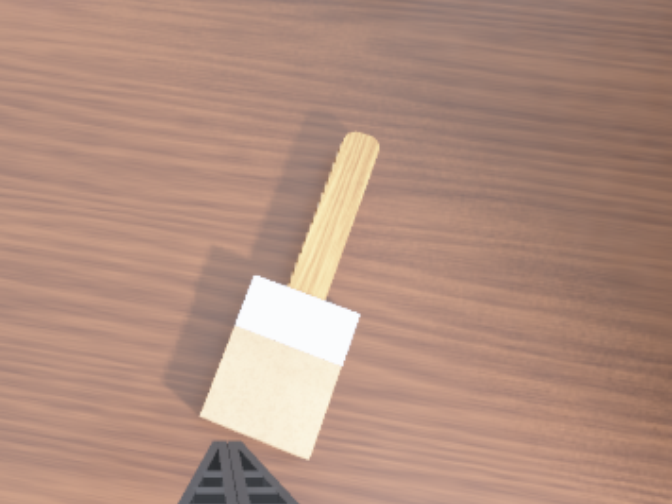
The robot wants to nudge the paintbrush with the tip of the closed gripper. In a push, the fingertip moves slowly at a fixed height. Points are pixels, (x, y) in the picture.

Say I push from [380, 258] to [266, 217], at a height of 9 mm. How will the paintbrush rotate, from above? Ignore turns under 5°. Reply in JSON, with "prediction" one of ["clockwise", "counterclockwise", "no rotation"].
{"prediction": "counterclockwise"}
